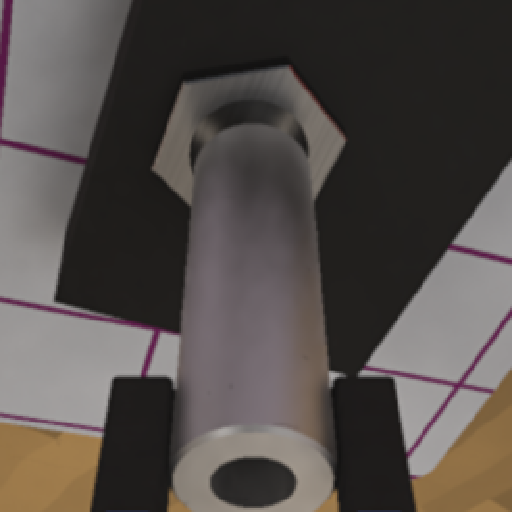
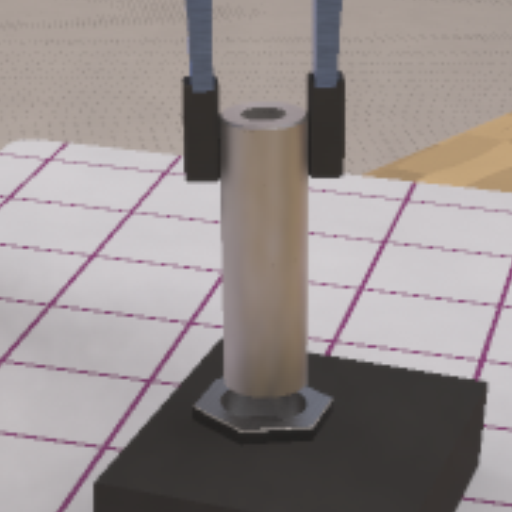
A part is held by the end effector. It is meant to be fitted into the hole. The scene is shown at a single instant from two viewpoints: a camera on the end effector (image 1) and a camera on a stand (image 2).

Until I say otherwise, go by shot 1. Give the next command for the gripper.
Swing the part's rear end 2.9 deg right, pivoting on its leading end. Move the part 1 mm to the near side. Then push it straight in.
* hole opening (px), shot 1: (249, 155)
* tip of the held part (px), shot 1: (252, 177)
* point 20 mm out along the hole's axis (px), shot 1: (253, 207)
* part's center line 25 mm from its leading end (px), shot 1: (252, 247)
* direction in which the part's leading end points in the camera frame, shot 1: [0.00, -0.73, 0.68]
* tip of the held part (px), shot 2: (265, 380)
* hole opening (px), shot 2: (263, 401)
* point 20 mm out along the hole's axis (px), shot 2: (266, 342)
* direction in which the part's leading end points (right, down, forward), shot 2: [0.01, 0.85, 0.53]
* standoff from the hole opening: 8 mm
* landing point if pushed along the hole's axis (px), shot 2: (264, 402)
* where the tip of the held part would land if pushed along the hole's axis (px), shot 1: (250, 158)
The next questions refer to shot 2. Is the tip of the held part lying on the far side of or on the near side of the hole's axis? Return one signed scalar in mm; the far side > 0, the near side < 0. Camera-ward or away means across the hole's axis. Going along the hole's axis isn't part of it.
-1
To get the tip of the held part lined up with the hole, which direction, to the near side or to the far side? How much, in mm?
1 mm to the far side
